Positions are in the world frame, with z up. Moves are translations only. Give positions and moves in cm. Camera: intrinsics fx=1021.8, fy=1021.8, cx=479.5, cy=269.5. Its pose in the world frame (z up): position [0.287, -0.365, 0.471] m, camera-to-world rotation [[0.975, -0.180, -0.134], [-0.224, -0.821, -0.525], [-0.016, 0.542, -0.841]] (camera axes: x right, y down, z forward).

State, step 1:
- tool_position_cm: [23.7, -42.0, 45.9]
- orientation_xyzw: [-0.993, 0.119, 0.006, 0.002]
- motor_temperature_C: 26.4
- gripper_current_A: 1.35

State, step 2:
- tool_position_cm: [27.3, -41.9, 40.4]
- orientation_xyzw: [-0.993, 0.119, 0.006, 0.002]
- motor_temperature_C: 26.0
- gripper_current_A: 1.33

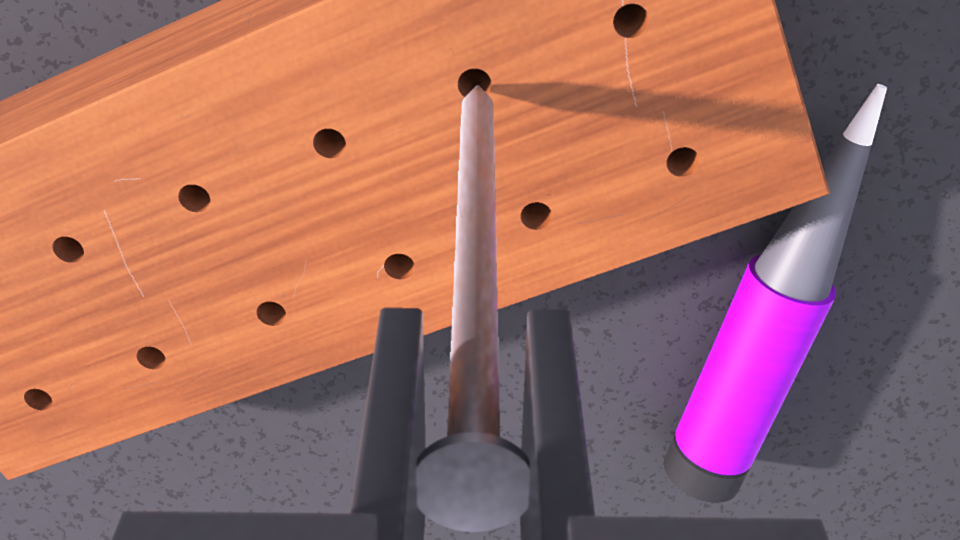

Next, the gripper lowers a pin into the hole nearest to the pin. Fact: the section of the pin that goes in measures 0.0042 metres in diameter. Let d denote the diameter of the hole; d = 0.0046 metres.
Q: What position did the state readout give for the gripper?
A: [27.3, -41.9, 40.4]

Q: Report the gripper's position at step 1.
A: [23.7, -42.0, 45.9]
